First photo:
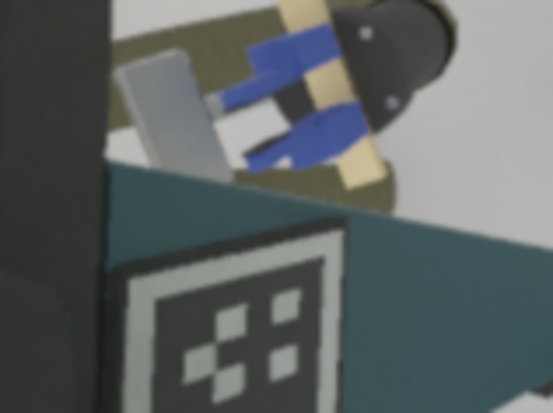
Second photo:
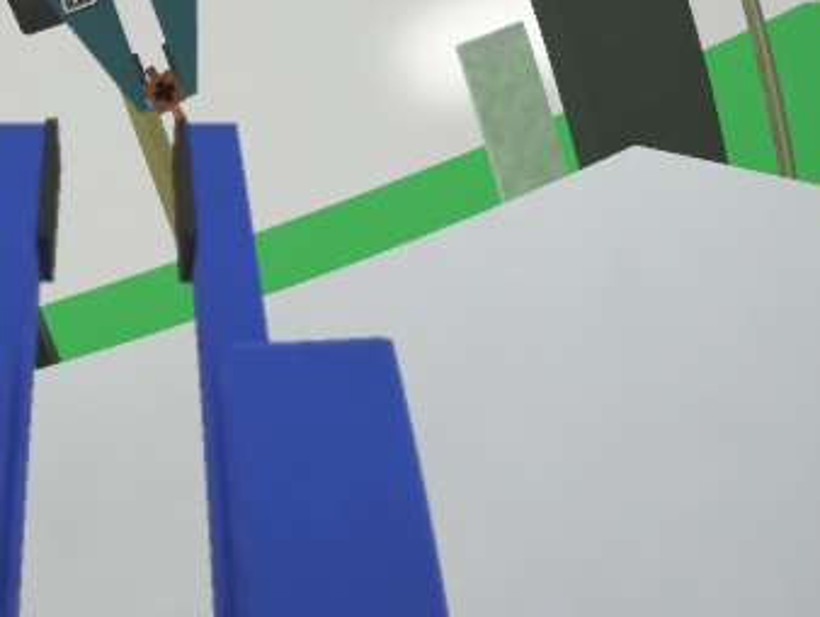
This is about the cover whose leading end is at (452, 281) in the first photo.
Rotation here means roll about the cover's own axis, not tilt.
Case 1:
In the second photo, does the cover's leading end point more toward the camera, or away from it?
toward
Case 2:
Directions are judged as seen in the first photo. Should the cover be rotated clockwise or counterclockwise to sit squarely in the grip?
counterclockwise
